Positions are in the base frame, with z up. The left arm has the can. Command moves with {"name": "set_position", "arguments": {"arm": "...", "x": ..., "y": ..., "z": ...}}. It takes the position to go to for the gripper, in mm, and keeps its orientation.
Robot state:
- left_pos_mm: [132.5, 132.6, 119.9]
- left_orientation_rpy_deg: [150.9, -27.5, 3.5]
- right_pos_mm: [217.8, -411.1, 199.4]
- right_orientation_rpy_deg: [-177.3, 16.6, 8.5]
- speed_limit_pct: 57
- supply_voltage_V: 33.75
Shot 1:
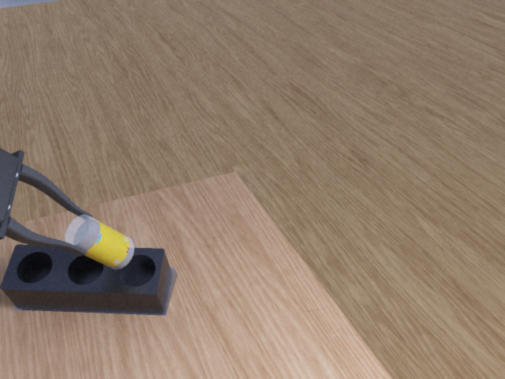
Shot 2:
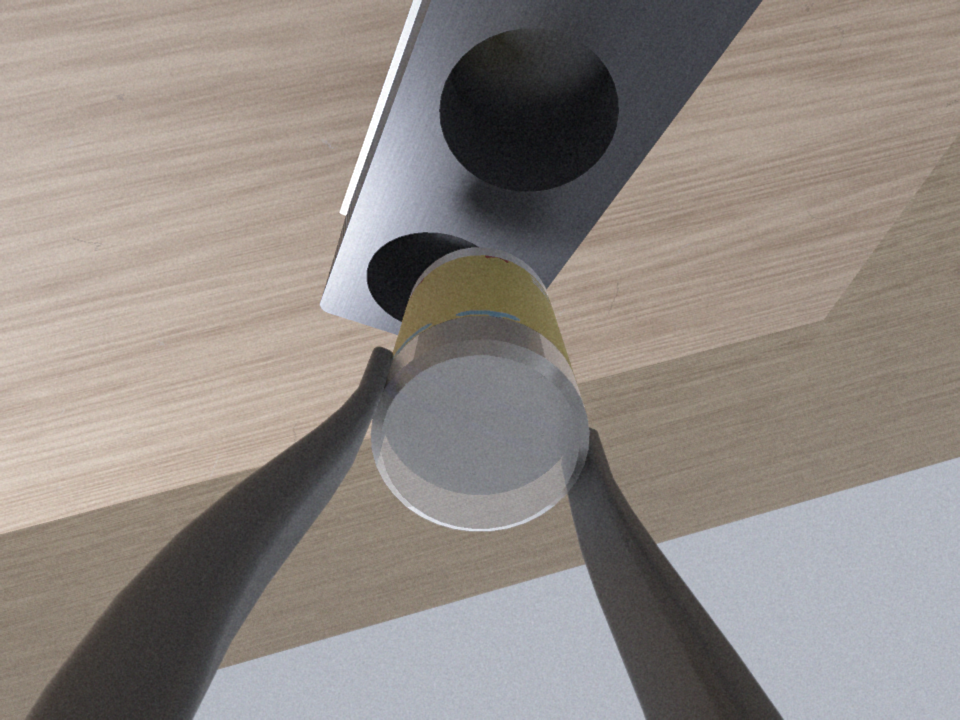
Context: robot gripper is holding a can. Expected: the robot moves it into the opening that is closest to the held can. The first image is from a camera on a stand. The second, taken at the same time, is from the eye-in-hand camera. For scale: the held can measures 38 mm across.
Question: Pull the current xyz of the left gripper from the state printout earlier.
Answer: [132.5, 132.6, 119.9]

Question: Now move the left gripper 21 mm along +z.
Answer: {"name": "set_position", "arguments": {"arm": "left", "x": 132.5, "y": 132.6, "z": 140.9}}
